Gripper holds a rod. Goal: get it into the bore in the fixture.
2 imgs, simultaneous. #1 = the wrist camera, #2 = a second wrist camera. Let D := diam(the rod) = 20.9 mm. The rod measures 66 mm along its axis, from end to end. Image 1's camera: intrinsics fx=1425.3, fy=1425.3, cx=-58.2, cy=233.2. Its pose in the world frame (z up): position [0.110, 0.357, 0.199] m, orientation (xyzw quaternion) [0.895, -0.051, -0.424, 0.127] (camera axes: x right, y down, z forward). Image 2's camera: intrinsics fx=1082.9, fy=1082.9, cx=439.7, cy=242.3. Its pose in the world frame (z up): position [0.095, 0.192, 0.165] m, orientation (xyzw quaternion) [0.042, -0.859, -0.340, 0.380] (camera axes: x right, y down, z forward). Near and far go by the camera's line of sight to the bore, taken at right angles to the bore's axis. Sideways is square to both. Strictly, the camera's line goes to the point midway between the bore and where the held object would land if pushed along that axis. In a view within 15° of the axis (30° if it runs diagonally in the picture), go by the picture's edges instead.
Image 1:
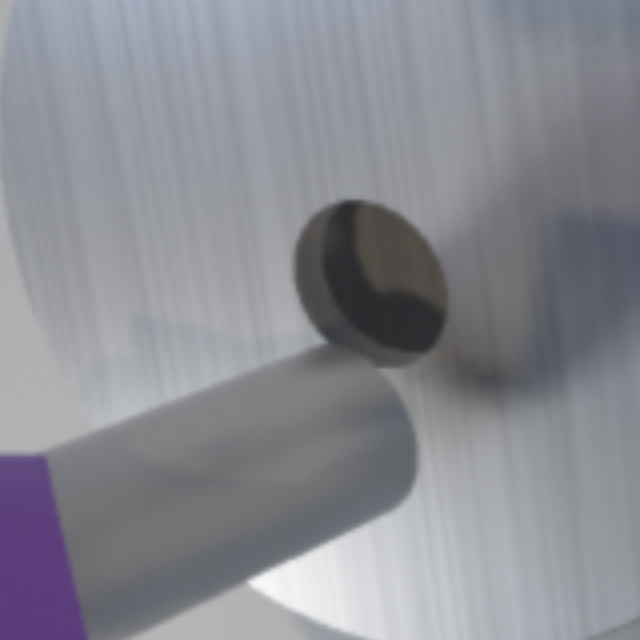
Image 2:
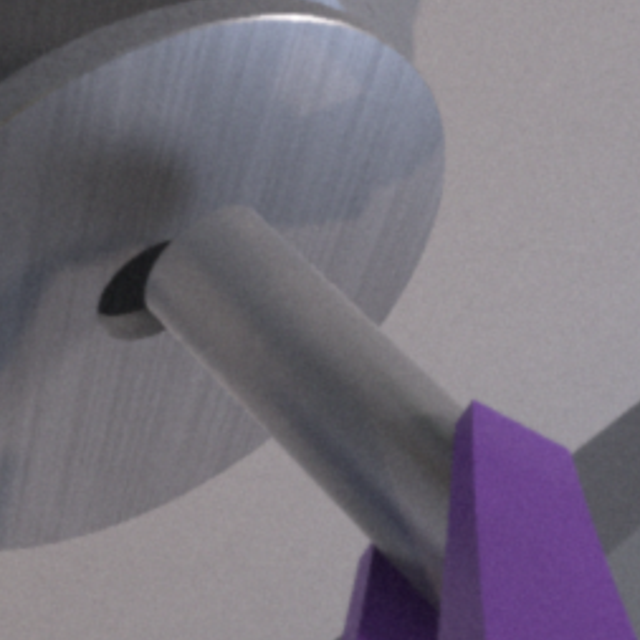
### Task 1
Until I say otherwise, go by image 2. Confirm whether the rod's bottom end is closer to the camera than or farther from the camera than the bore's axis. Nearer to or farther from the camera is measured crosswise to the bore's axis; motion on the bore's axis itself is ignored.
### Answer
closer
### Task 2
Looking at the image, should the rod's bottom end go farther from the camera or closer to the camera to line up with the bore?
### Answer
farther
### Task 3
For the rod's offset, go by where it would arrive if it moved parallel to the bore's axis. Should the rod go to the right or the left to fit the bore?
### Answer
It should go to the left.
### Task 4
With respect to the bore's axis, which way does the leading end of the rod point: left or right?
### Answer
left
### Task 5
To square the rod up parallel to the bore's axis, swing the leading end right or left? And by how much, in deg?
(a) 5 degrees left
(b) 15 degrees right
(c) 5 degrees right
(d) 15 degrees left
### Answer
c
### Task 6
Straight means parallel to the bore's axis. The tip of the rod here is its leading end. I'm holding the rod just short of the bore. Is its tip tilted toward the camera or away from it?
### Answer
Toward the camera.
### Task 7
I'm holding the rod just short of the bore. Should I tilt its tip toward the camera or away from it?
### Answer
Away from the camera.
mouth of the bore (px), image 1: [367, 285]
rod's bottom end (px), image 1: [345, 430]
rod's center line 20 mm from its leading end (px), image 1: [220, 484]
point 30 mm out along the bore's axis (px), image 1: [209, 366]
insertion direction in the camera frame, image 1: [0.75, -0.27, 0.61]
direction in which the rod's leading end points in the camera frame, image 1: [0.83, -0.23, 0.50]
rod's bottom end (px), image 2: [204, 261]
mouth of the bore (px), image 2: [159, 290]
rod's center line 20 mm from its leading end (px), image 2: [293, 349]
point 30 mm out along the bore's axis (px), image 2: [261, 420]
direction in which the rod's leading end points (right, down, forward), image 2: [-0.70, -0.61, 0.36]
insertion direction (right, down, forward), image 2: [-0.62, -0.62, 0.48]
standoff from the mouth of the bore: 10.1 mm
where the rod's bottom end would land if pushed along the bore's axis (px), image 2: [170, 220]
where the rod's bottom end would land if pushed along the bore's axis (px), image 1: [393, 400]
